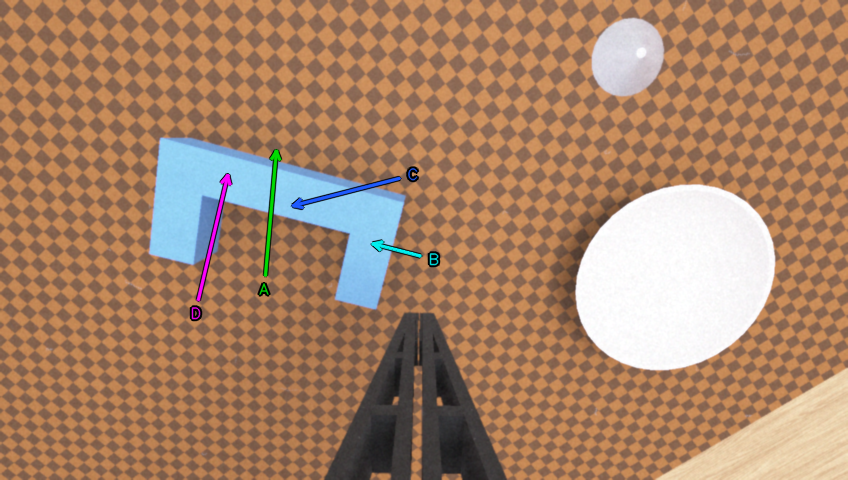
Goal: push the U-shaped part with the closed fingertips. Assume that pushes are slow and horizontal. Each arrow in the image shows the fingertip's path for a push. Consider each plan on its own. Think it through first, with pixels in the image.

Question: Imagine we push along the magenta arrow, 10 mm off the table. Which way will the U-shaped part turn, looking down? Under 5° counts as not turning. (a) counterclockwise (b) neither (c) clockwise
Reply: Center of mass: (285, 210)
Path: (198, 299) to (227, 175)
Looking along the push, its line passes 42 mm left of the center of mass.
Pushing on the left turns it clockwise.
Answer: c

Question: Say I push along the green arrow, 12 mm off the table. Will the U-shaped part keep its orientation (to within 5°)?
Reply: Center of mass: (285, 210)
Path: (265, 275) to (276, 151)
Looking along the push, its line passes 10 mm left of the center of mass.
Pushing on the left turns it clockwise.
Answer: No.
